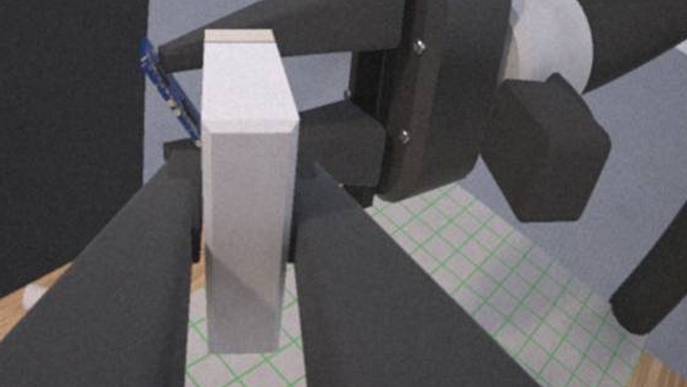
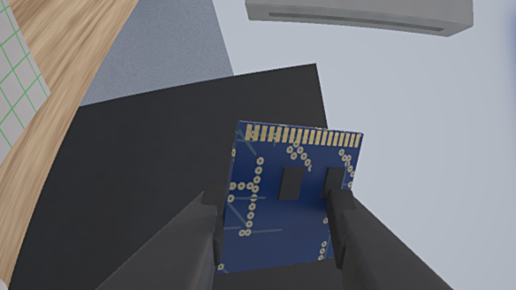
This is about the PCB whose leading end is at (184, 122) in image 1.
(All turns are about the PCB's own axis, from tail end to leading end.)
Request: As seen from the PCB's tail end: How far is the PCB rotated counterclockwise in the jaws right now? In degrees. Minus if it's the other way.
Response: -31

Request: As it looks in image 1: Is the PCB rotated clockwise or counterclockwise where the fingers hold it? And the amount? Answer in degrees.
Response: Counterclockwise, 31°

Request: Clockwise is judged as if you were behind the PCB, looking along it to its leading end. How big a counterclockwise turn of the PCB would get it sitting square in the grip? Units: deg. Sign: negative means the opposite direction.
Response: 31

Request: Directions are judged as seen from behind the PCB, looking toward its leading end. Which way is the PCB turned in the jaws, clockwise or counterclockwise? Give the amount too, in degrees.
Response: Clockwise, 31°
